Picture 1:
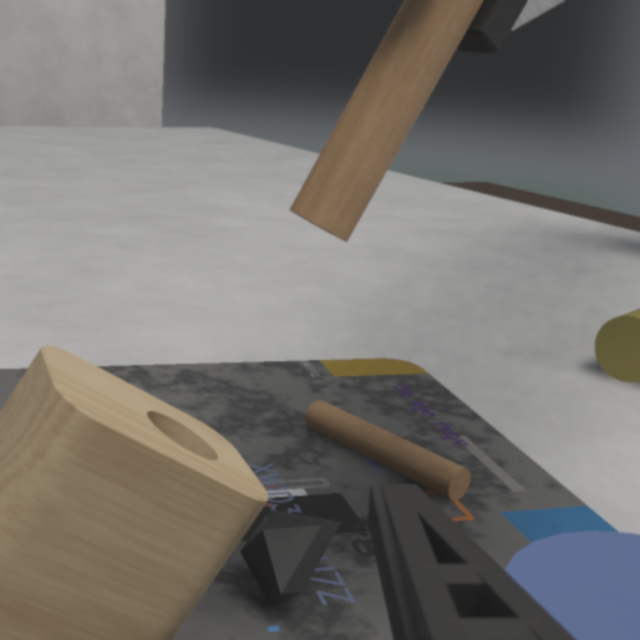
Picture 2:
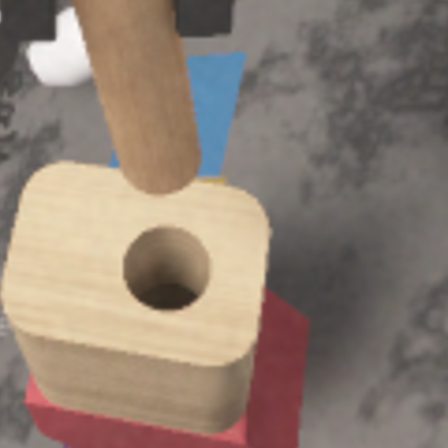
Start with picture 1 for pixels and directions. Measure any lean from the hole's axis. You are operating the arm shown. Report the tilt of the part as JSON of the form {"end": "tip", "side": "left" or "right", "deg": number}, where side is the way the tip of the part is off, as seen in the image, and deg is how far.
{"end": "tip", "side": "right", "deg": 5}
